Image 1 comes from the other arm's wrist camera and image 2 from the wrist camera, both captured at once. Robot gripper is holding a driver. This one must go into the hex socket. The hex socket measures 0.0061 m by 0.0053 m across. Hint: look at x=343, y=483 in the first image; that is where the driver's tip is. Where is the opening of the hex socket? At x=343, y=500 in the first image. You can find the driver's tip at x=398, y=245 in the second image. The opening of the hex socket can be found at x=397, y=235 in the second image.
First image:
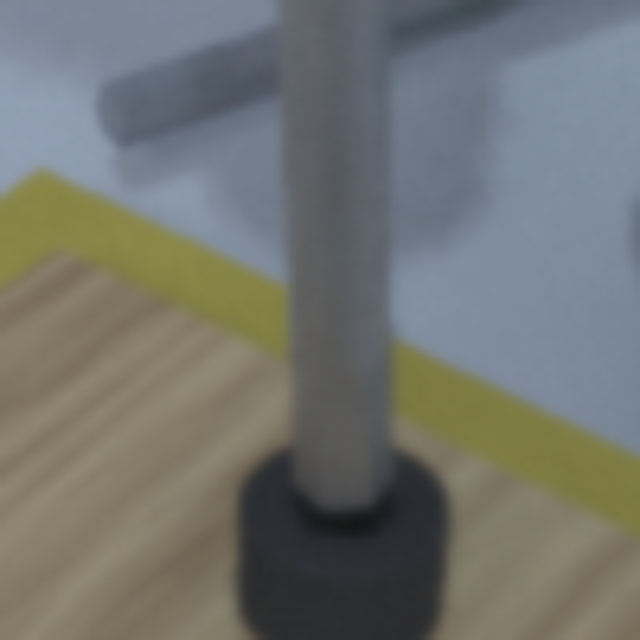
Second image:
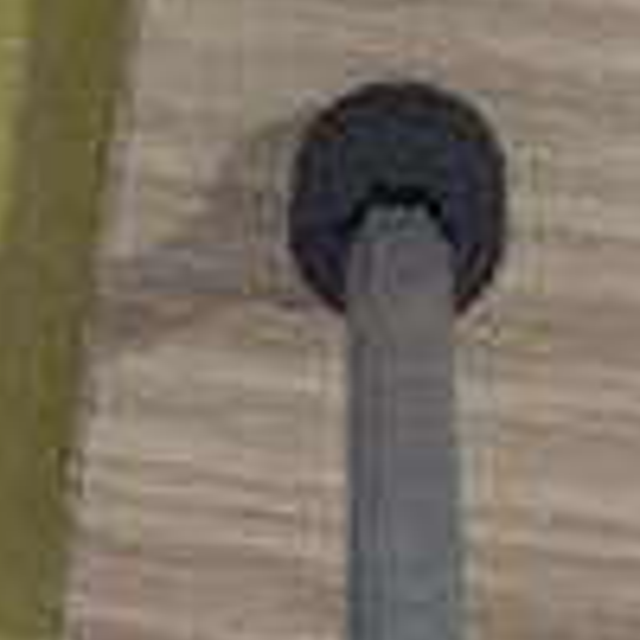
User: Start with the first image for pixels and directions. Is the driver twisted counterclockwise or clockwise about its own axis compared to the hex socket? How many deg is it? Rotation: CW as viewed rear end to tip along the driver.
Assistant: Counterclockwise, 10°
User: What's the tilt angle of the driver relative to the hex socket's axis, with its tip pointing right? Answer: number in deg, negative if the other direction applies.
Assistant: +3
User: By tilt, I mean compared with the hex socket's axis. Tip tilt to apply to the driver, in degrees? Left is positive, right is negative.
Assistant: +3°
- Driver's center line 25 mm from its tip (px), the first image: x=335, y=108
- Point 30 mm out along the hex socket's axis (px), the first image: x=363, y=44
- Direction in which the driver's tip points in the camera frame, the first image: [0.08, 0.73, 0.68]
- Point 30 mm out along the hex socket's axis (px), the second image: x=386, y=500
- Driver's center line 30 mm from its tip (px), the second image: x=404, y=538
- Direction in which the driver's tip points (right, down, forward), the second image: [-0.03, -0.50, 0.87]
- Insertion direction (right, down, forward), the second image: [-0.01, -0.46, 0.89]
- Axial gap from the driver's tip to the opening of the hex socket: 1.3 mm
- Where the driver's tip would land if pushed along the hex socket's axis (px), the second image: x=398, y=236
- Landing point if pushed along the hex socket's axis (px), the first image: x=342, y=500
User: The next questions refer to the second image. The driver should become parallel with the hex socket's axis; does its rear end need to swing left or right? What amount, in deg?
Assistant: Left, 2°
